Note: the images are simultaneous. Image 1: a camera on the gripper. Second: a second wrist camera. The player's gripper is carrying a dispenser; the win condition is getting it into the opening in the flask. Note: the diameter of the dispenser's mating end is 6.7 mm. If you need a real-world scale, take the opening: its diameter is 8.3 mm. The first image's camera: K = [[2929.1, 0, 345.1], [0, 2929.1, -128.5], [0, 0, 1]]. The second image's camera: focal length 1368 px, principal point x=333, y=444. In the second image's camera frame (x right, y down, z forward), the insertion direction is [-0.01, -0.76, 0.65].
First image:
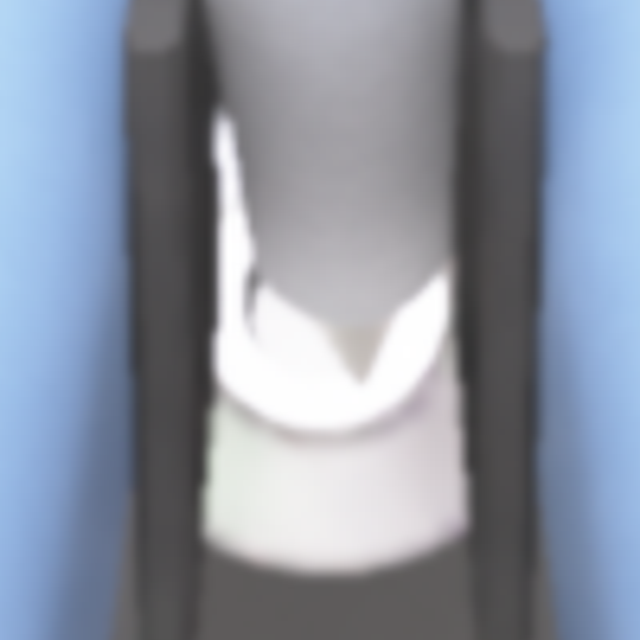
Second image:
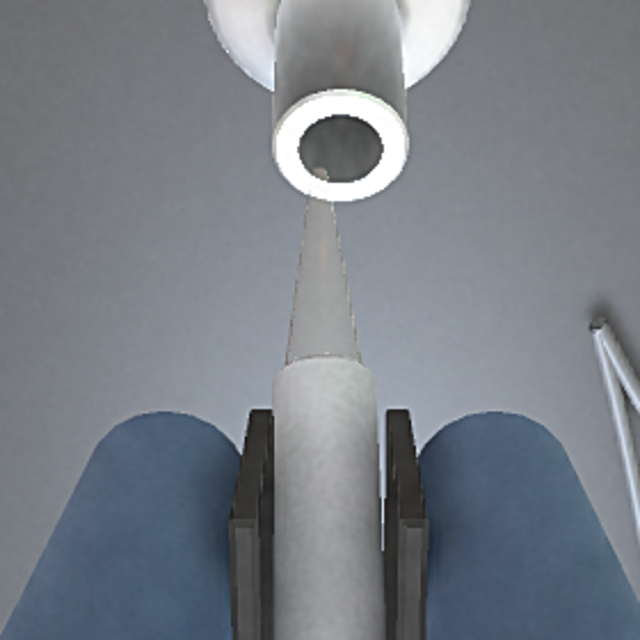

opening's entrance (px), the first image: x=320, y=298
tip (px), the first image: x=360, y=376
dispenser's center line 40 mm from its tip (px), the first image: x=337, y=48
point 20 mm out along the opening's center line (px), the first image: x=312, y=271
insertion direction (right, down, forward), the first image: [0.01, 0.20, 0.98]
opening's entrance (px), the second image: x=340, y=149
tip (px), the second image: x=319, y=172
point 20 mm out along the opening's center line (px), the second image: x=343, y=294
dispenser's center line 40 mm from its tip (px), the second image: x=329, y=597
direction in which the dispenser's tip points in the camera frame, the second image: [-0.02, -0.90, 0.44]
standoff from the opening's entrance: 8.6 mm
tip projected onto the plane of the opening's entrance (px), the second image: x=318, y=113
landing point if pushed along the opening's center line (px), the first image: x=360, y=381
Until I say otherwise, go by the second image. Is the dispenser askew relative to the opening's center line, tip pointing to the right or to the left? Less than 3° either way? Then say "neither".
neither
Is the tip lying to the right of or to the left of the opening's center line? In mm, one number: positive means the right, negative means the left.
-2.0
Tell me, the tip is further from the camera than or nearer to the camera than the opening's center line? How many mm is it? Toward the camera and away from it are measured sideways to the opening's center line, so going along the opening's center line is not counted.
nearer, 4.2 mm
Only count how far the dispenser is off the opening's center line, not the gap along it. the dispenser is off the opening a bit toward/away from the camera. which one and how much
toward, 4.2 mm
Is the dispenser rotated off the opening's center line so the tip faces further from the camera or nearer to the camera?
nearer
